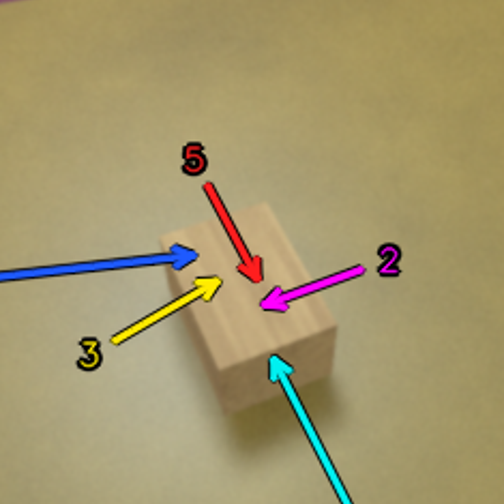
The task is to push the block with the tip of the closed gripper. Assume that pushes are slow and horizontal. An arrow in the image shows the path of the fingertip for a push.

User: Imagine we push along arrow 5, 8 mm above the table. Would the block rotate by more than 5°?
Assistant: Yes.

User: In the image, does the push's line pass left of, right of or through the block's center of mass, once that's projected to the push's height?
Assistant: Right of it

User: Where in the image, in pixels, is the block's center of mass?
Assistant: (246, 305)

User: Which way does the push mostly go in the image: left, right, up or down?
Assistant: down

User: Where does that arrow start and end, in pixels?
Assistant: From (207, 185) to (257, 278)
